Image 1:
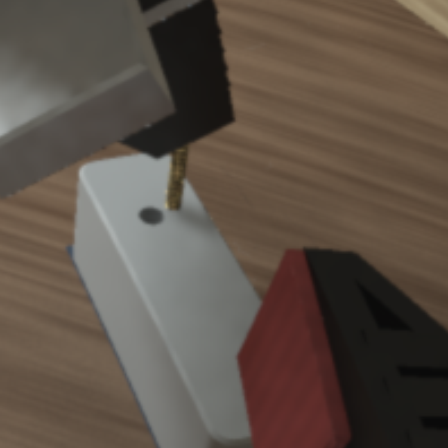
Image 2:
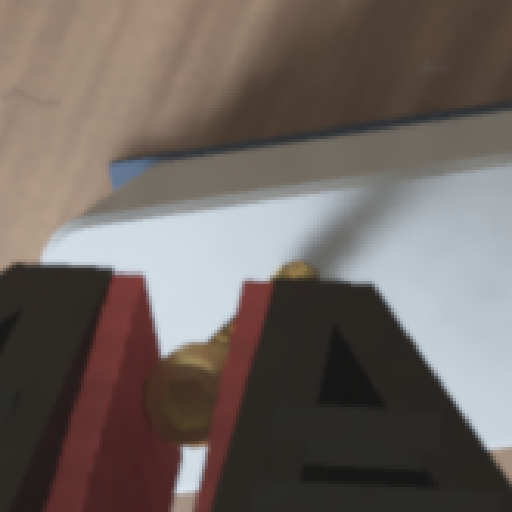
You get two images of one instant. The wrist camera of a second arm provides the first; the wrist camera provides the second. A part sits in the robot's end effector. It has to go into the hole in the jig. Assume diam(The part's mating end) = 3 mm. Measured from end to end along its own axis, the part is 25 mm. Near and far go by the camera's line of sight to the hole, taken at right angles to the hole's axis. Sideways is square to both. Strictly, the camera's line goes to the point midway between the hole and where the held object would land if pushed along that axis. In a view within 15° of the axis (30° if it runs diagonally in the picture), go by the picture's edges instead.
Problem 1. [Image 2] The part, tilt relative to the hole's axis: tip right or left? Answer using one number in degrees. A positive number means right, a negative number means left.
3
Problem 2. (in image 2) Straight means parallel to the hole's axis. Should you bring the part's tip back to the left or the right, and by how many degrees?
The left, 3°
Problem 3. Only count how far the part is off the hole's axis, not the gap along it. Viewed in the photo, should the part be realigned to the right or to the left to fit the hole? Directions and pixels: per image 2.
Right
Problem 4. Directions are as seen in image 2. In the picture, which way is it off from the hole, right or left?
left
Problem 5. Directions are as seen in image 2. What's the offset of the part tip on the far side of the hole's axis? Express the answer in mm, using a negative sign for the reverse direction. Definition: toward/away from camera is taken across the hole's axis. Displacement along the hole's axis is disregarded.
-2.7
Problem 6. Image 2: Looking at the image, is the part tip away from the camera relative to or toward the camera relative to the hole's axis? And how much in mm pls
toward, 2.7 mm
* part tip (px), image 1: [173, 206]
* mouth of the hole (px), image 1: [151, 215]
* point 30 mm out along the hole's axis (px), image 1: [170, 70]
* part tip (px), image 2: [298, 282]
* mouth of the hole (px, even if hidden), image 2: [333, 348]
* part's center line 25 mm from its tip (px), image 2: [188, 403]
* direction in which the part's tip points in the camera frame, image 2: [0.05, -0.33, 0.94]
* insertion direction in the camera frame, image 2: [-0.01, -0.33, 0.94]
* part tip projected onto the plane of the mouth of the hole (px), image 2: [299, 282]
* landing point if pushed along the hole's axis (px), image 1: [172, 207]
